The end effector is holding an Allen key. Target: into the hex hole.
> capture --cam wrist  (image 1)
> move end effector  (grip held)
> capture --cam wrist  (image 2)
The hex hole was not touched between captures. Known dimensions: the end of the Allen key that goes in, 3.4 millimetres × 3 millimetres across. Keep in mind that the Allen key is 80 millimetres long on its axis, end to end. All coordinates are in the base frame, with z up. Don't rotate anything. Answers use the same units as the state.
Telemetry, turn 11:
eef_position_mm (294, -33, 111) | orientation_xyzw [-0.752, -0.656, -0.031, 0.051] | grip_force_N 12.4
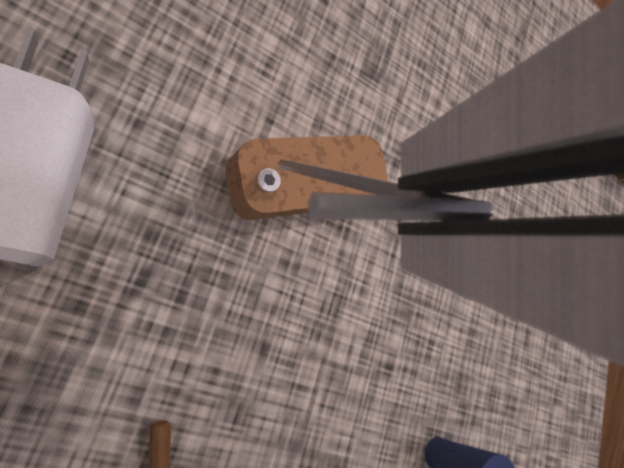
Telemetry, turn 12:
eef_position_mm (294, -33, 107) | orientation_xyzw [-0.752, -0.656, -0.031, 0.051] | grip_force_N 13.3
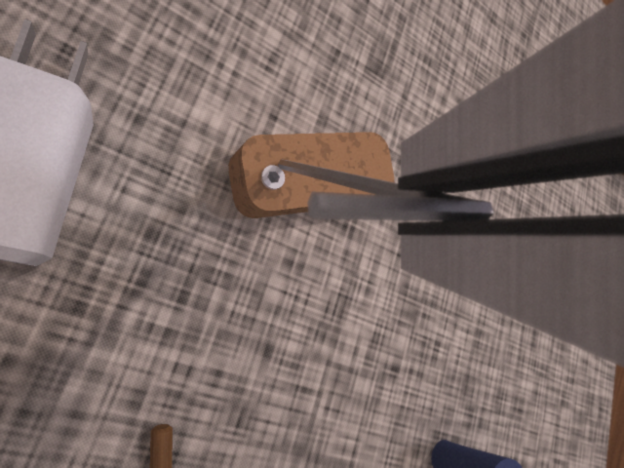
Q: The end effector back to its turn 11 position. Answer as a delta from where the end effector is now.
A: (0, 0, 4)
